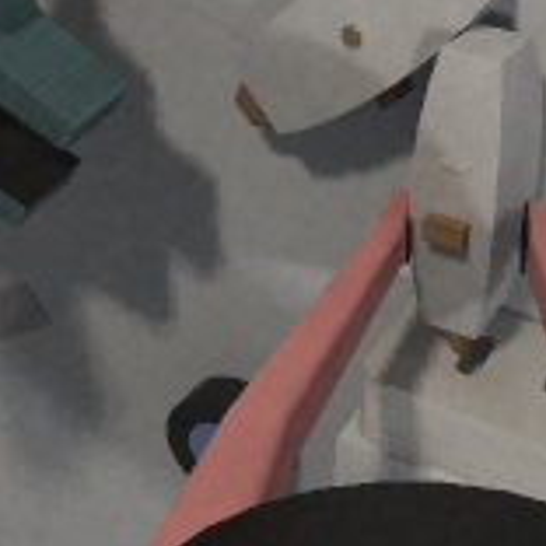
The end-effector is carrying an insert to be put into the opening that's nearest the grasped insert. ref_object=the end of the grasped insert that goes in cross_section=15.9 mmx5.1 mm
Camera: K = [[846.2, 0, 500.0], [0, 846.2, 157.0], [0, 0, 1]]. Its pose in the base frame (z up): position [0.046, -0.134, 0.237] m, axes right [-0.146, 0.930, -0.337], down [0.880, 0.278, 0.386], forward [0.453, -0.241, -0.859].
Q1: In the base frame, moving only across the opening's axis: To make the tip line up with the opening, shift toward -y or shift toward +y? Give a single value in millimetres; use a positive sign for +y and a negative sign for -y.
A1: 4.1
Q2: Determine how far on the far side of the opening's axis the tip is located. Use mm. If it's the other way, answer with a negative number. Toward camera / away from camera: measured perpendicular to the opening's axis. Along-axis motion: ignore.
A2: 2.6
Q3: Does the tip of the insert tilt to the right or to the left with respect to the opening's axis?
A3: right
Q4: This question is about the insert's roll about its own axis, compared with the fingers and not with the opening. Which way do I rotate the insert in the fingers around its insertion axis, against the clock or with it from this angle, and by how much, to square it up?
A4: Against the clock, 22°
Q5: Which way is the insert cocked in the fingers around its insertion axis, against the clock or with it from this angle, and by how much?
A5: With the clock, 22°
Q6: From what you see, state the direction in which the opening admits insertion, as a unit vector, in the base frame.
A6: [1.00, 0.00, 0.00]
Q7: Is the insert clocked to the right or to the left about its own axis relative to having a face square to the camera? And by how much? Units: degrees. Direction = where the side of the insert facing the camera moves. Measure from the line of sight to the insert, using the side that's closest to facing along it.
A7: 22° left
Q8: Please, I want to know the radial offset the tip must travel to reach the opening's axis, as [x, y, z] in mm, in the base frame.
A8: [0.0, 4.1, 1.6]
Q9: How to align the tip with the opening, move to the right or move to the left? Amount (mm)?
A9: 3.6 mm right
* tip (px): [463, 343]
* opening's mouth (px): [476, 353]
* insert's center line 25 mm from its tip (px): [470, 261]
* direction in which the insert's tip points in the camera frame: [-0.09, 0.89, 0.45]
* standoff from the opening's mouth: 0.2 mm
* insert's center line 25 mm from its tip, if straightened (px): [476, 262]
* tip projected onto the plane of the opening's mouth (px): [463, 344]
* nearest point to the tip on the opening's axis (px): [476, 352]
